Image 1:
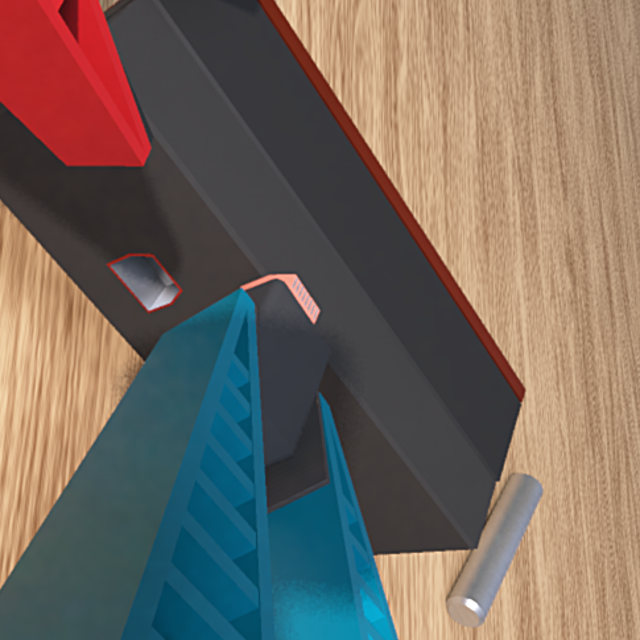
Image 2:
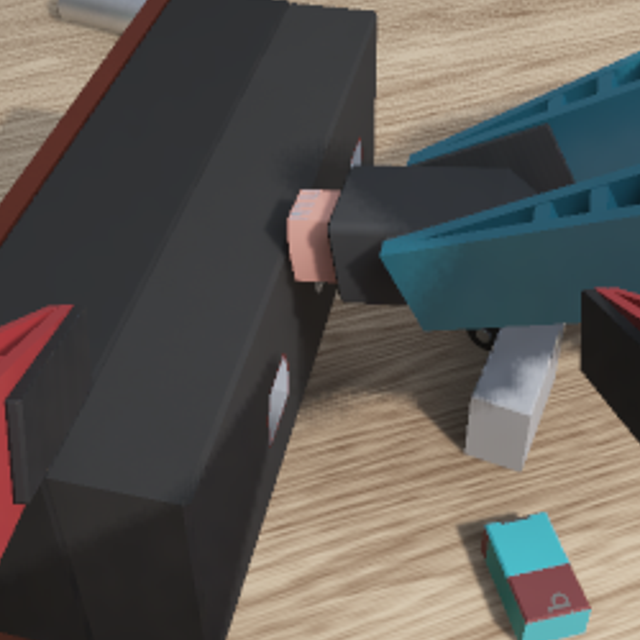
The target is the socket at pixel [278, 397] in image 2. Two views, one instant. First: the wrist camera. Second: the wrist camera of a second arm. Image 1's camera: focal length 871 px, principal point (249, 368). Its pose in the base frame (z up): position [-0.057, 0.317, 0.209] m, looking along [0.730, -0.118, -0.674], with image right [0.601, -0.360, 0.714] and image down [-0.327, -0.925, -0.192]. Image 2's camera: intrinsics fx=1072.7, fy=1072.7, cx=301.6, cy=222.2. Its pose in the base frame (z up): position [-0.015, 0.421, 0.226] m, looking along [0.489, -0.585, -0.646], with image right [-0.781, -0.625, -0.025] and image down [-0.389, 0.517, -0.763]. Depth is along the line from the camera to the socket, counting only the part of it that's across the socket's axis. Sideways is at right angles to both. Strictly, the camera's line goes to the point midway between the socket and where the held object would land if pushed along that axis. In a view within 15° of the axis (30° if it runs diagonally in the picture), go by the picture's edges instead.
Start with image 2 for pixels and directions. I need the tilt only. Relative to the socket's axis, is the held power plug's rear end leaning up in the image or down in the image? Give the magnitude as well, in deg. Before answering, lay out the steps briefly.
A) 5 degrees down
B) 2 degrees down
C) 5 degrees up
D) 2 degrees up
Tip at (298, 231)
10 mm back along its center line: (350, 233)
If it were straight, that would be at (351, 239)
The difference has a component of 5.0 px up in the image
At about 5.44 px/mm, that's 5.0 / 5.44 = 0.9 mm
Its rear end leans asin(0.9 / 10) = 5° that way, so its tip points down in the image
Final answer: C
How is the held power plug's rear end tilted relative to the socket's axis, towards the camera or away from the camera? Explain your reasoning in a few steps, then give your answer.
If it were straight, the held power plug would be seen about 78° from end-on
It's seen about 72° from end-on
Its rear end leans 78 - 72 = 6° towards the camera, so its tip points away from the camera
Final answer: Towards
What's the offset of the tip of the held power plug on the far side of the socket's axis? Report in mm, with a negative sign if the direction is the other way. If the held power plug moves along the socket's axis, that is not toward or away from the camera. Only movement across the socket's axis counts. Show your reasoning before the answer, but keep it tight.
Image 2: tip at (298, 231), socket at (278, 397)
Image 1: tip at (283, 301), socket at (147, 281)
Let g be the gap along the axis, d the offset away from image 2's camera, and s the offset downward in image 2
s ≈ -31.4 mm
In image 2 it looks -1.5 mm out along the axis: 0.98 g + 0.2 d + 0.01 s = -1.5
In image 1 it looks -13.3 mm out along the axis: 0.78 g + 0.58 d + 0.25 s = -13.3
Solving: g = 1.0 mm, d = -10.7 mm
Final answer: -10.7
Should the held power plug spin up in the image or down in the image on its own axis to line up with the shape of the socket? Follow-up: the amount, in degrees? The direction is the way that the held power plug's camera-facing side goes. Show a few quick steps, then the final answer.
Across its tip, its midline runs from (293, 204) to (303, 257)
Matched to the socket, that would run from (292, 205) to (304, 256)
So it's rolled about 2° up in the image
Final answer: 2 degrees down
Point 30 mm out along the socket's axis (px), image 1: (77, 374)
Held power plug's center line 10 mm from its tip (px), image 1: (269, 331)
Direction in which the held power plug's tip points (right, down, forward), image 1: [0.29, -0.64, 0.71]
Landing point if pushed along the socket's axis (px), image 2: (292, 230)
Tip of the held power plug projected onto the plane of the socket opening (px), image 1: (285, 297)
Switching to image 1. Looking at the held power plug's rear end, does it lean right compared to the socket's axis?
Yes
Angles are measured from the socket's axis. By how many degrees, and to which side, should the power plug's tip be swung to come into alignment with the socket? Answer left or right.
3 degrees, right
